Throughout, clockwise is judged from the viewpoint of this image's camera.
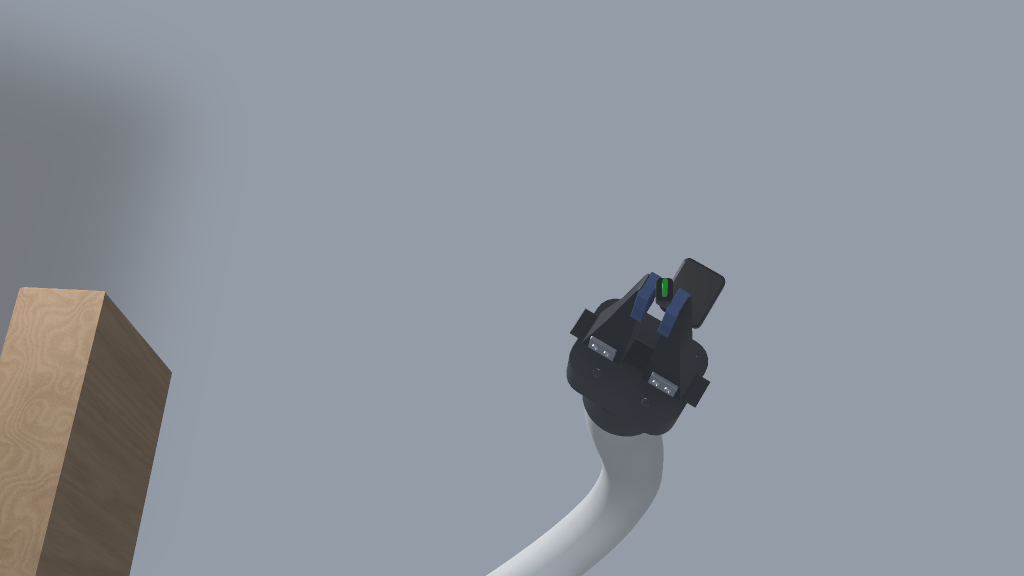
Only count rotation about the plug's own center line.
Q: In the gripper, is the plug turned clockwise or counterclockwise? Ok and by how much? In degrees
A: Counterclockwise, 30°
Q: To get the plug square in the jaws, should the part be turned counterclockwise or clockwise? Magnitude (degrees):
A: Clockwise, 30°
